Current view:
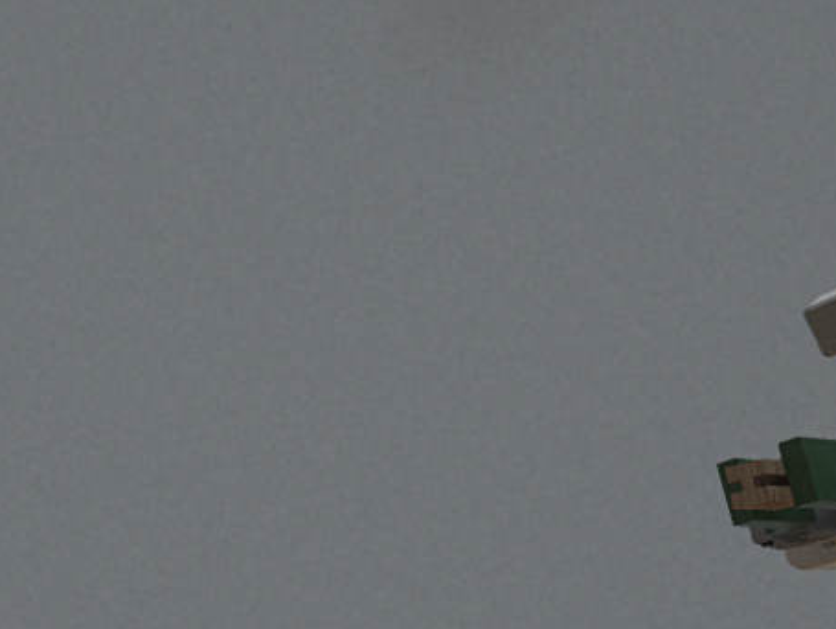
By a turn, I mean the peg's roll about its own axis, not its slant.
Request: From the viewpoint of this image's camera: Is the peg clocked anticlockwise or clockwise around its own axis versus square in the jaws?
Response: Clockwise

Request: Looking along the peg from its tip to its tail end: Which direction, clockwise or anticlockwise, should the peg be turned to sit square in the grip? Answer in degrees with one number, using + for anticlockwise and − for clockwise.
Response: 5
